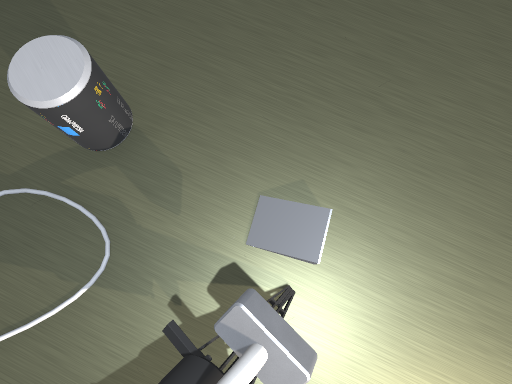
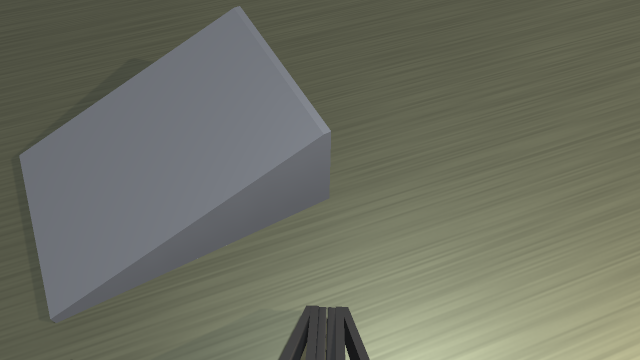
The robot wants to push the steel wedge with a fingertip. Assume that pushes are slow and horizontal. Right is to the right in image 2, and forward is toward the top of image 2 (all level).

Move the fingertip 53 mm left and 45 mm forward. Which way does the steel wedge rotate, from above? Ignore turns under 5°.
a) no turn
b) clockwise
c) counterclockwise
b

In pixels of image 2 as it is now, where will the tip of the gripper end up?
[146, 162]

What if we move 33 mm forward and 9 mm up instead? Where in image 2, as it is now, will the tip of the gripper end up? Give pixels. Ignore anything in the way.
[326, 180]
